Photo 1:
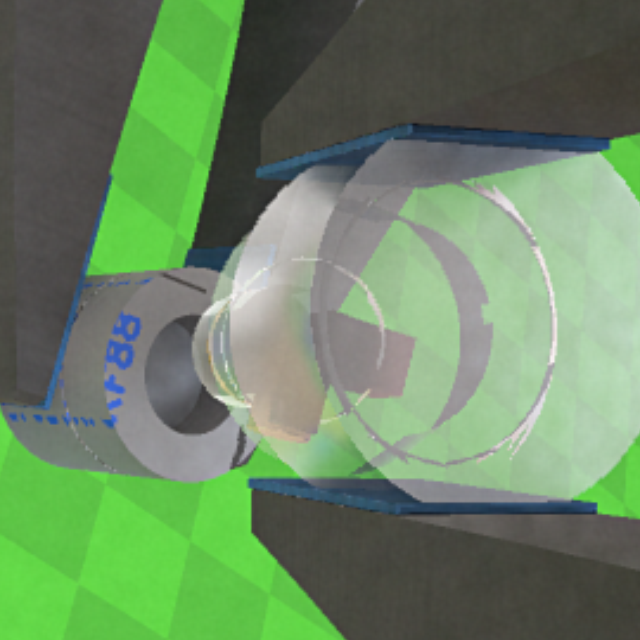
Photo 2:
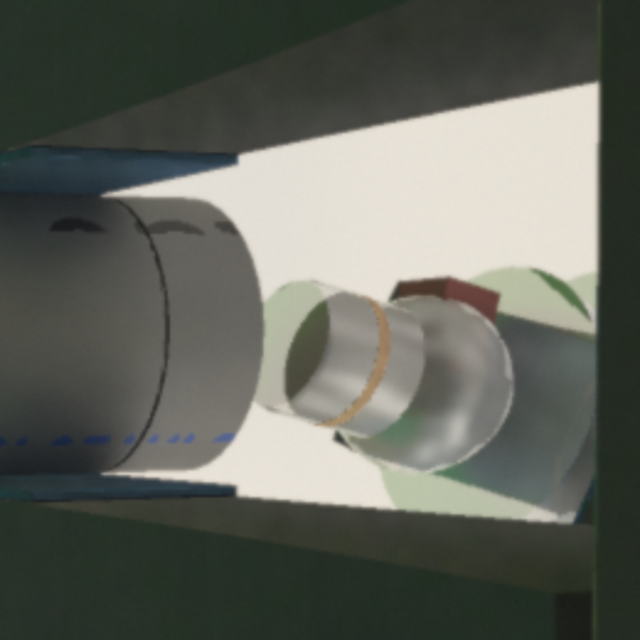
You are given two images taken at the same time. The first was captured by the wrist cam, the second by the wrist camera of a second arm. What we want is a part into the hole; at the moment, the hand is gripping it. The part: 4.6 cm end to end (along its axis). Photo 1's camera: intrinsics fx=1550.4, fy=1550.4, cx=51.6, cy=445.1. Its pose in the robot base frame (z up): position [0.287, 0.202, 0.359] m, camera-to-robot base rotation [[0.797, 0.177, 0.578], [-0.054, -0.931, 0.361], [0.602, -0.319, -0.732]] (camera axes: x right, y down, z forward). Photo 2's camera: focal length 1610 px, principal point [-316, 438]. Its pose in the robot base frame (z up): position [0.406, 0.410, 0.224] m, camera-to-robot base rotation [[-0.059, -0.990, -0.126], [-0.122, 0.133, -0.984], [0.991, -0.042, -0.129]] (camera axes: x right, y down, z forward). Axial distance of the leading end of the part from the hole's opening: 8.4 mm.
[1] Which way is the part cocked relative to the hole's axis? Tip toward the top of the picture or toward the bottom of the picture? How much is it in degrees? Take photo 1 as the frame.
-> 3 degrees down
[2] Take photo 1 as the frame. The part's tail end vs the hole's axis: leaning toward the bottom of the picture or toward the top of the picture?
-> up
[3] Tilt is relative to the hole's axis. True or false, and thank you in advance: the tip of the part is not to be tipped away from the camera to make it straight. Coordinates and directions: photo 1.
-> True
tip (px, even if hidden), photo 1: [242, 351]
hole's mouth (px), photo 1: [194, 375]
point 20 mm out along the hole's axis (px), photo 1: [317, 376]
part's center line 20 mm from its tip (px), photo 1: [332, 337]
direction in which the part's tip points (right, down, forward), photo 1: [-0.29, 0.00, 0.96]
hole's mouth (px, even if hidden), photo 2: [180, 335]
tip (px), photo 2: [283, 343]
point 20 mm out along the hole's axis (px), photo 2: [380, 335]
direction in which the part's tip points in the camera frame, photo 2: [-0.93, -0.23, -0.28]
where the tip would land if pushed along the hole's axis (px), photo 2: [197, 343]
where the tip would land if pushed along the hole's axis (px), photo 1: [194, 351]
